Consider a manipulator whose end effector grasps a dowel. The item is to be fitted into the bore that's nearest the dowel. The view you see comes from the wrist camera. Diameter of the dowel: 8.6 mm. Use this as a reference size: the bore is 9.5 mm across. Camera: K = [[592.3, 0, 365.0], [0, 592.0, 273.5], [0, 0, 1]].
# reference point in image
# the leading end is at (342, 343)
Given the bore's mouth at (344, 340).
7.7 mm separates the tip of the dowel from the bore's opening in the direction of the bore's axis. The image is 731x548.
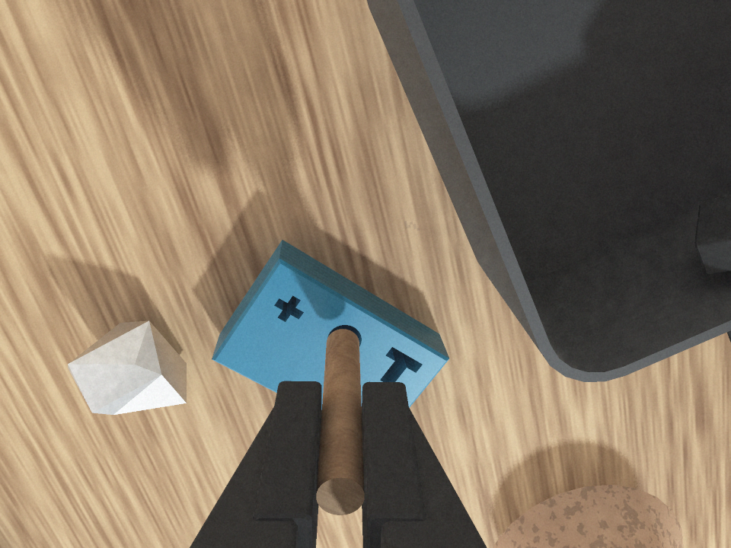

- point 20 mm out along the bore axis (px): (348, 379)
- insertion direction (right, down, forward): [-0.08, -0.38, 0.92]
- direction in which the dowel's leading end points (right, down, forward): [-0.03, -0.39, 0.92]
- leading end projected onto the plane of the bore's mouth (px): (341, 329)
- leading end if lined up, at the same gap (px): (345, 354)
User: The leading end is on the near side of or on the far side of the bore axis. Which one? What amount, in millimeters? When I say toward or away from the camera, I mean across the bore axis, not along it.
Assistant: 3.3 mm to the near side
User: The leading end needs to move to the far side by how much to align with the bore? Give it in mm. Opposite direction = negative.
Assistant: 3.3
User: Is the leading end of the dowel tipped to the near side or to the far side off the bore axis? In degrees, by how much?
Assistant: 0 degrees
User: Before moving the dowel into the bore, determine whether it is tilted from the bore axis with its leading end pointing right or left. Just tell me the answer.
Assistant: right
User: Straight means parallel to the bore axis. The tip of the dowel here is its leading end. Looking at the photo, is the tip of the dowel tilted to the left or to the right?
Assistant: To the right.
